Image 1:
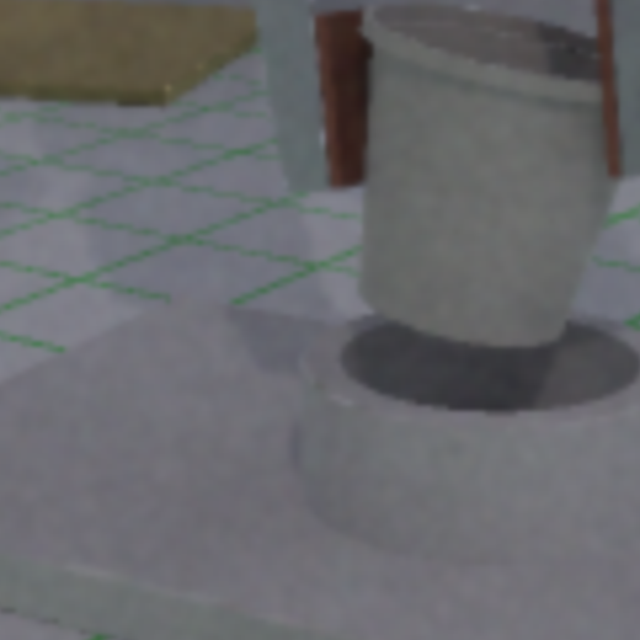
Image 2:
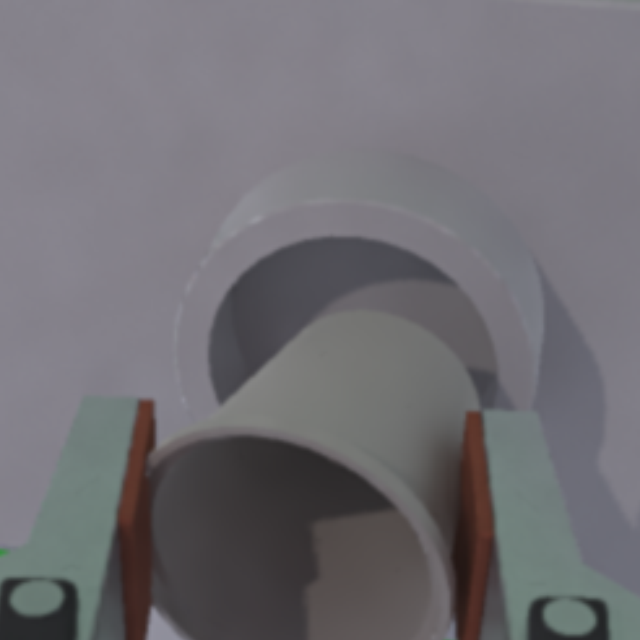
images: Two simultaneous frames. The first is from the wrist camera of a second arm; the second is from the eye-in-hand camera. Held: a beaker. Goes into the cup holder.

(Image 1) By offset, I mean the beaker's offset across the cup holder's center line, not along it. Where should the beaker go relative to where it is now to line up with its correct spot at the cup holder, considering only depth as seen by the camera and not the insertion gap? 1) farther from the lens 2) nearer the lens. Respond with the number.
2
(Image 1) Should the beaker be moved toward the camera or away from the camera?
toward the camera
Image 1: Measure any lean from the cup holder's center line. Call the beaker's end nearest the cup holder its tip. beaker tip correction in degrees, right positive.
10.7
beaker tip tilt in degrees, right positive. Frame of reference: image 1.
-10.7
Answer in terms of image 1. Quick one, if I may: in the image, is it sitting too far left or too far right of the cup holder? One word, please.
left
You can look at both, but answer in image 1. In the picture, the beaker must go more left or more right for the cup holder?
More right
